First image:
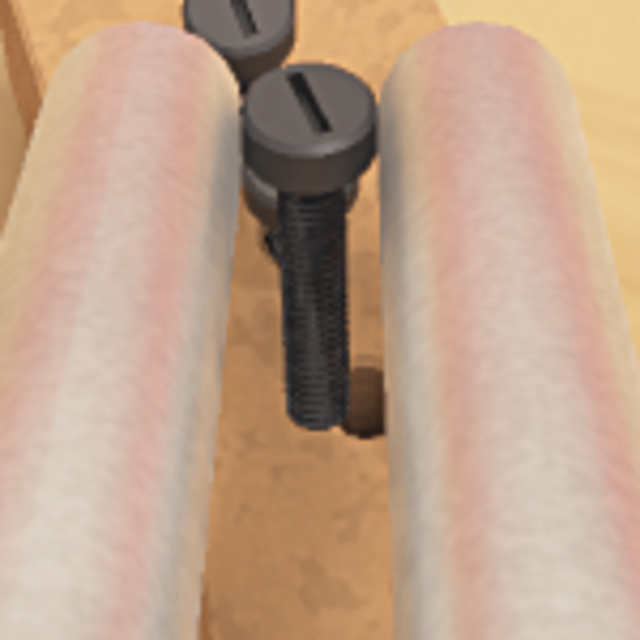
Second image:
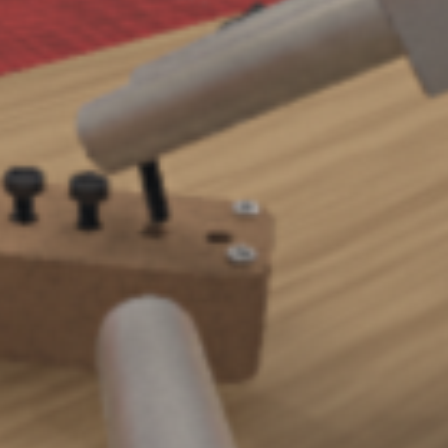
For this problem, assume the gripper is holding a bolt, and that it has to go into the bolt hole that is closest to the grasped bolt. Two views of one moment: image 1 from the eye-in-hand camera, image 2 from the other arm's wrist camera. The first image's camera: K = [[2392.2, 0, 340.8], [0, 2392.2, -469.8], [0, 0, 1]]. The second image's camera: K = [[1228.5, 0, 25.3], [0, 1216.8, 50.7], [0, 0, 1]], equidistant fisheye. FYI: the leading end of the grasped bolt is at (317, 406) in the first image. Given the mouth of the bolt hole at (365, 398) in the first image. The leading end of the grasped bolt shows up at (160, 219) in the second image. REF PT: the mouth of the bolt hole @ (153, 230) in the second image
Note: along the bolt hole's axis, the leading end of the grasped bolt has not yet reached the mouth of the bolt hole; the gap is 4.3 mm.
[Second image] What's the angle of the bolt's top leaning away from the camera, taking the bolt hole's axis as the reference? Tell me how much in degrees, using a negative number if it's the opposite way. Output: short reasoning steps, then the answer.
If it were straight, the bolt would be seen about 61° from end-on
It's seen about 68° from end-on
Its top leans 68 - 61 = 7° away from the camera, so its tip points toward the camera
So: 7
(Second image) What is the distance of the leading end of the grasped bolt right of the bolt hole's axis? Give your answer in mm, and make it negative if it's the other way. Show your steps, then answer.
Tip at (160, 219), bolt hole at (153, 230)
Gap along the axis ≈ 4.3 mm
Pushed straight in, it lands at (159, 240)
Its miss has a component of 6.7 px right
Scale that way ≈ 5.53 px/mm
Offset = 6.7 / 5.53 = 1.2 mm
So: 1.2
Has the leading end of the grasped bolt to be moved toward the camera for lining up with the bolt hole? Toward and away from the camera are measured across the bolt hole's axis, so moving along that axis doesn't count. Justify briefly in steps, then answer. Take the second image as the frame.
The second image: tip at (160, 219), bolt hole at (153, 230)
The first image: tip at (317, 406), bolt hole at (365, 398)
Let g be the gap along the axis, d the offset away from the second image's camera, and s the offset to the right in the second image
s ≈ 1.2 mm
In the second image it looks 1.9 mm out along the axis: 0.87 g + 0.49 d = 1.9
In the first image it looks -2.8 mm across the axis (right is positive): 0.9 d + 0.44 s = -2.8
Solving: g = 4.3 mm, d = -3.7 mm
So: No
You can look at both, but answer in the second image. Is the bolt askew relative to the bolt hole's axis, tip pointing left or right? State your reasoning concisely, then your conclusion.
Tip at (160, 219)
10 mm back along its center line: (148, 168)
If it were straight, that would be at (163, 170)
The difference has a component of 14.7 px left
At about 5.73 px/mm, that's 14.7 / 5.73 = 2.6 mm
Its top leans asin(2.6 / 10) = 15° that way, so its tip points right
So: Right
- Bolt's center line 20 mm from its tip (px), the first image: (309, 150)
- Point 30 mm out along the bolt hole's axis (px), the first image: (369, 130)
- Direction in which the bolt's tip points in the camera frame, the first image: [0.02, 0.88, 0.47]
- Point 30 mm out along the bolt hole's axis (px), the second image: (161, 79)
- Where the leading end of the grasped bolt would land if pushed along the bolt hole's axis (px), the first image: (318, 440)
